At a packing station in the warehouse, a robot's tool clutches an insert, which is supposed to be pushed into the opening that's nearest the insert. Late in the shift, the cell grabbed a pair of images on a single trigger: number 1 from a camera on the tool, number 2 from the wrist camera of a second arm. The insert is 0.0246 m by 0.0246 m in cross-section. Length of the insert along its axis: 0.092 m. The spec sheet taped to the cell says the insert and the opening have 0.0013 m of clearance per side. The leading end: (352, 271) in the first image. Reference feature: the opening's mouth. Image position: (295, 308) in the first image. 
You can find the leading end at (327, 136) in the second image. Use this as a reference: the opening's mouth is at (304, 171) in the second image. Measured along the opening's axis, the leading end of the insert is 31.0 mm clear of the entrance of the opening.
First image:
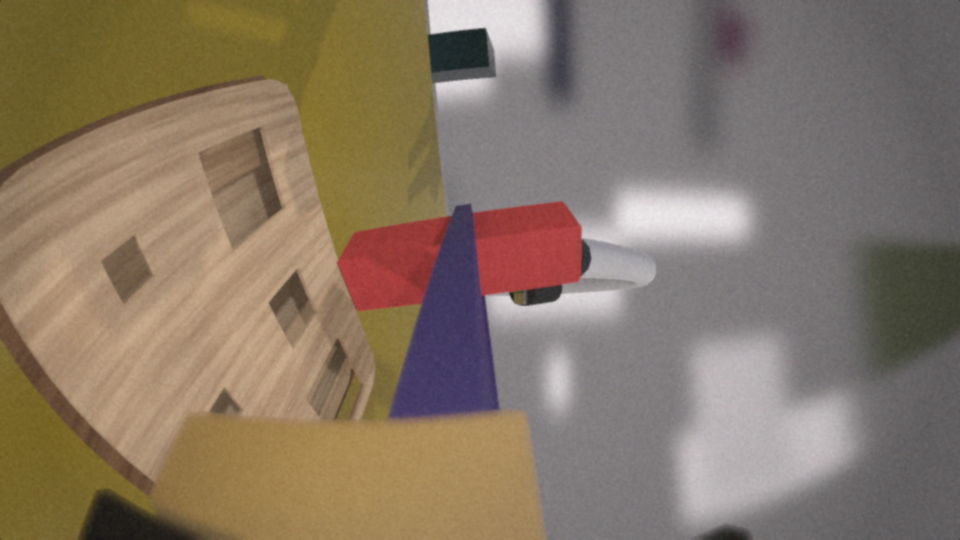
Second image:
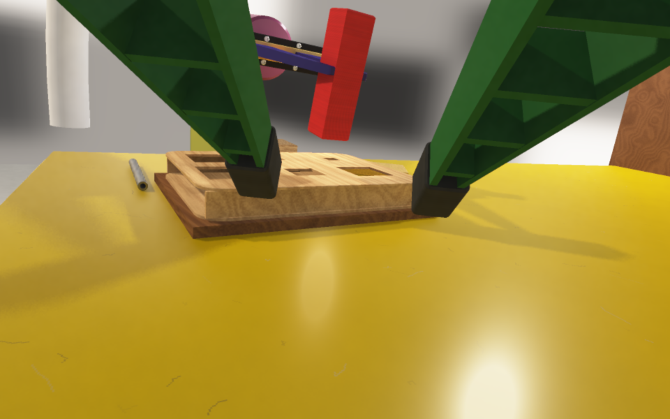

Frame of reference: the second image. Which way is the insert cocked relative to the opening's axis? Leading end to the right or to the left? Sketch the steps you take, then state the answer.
Leading end at (327, 136)
50 mm back along its center line: (340, 72)
If it were straight, that would be at (333, 70)
The difference has a component of 6.8 px to the right
At about 1.31 px/mm, that's 6.8 / 1.31 = 5.2 mm
Its tail end leans asin(5.2 / 50) = 6° that way, so its leading end points to the left
Answer: left
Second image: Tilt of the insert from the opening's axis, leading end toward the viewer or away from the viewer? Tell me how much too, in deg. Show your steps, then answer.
If it were straight, the insert would be seen about 84° from end-on
It's seen about 79° from end-on
Its tail end leans 84 - 79 = 5° toward the viewer, so its leading end points away from the viewer
Answer: away, 5 deg
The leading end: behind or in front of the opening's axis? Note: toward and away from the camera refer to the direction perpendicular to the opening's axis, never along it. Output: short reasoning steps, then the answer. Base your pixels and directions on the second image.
The second image: leading end at (327, 136), opening at (304, 171)
The first image: leading end at (352, 271), opening at (295, 308)
Let g be the gap along the axis, d the offset away from the second image's camera, and s the offset to the right in the second image
s ≈ 15.9 mm
In the second image it looks 29.8 mm out along the axis: 0.98 g + 0.19 d = 29.8
In the first image it looks 24.4 mm out along the axis: 0.79 g - 0.6 d - 0.11 s = 24.4
Solving: g = 31.0 mm, d = -2.8 mm
Answer: in front
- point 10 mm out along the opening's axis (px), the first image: (312, 308)
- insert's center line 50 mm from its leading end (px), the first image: (469, 253)
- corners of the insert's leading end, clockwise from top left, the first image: (351, 236), (366, 278), (354, 307), (336, 262)
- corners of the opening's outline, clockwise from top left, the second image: (283, 168), (311, 168), (327, 175), (297, 175)
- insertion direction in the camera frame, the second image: [-0.10, 0.96, 0.27]
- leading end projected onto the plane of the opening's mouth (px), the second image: (324, 174)
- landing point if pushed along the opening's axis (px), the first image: (295, 272)
